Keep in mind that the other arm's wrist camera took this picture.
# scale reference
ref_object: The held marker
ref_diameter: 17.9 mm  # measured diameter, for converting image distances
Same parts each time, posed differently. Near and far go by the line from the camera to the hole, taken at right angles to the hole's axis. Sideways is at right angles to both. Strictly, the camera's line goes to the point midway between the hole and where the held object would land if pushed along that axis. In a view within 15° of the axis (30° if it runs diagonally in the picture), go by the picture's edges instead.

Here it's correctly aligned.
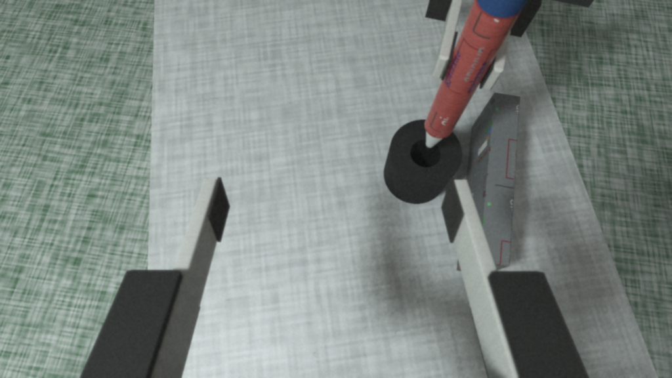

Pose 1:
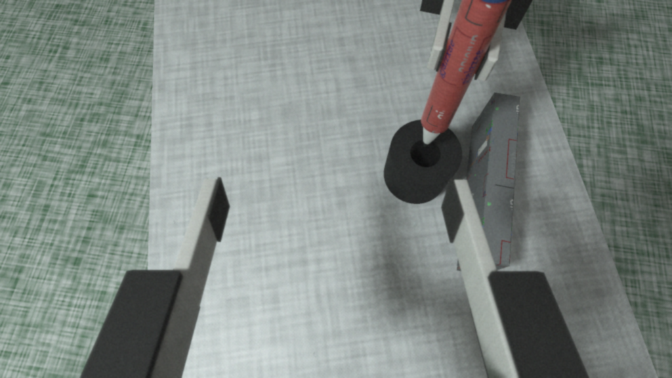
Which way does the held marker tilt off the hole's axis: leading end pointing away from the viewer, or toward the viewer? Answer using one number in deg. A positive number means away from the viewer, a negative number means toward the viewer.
-1.0
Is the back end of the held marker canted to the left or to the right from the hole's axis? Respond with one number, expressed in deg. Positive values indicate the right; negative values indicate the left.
-1.1
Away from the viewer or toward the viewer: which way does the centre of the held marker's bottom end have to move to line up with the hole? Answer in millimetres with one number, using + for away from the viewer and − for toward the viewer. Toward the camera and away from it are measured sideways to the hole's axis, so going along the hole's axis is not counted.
0
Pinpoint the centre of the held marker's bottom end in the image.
(424, 146)
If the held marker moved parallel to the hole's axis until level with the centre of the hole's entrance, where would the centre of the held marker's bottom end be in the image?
(422, 151)
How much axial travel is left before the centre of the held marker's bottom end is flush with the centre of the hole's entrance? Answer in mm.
9 mm
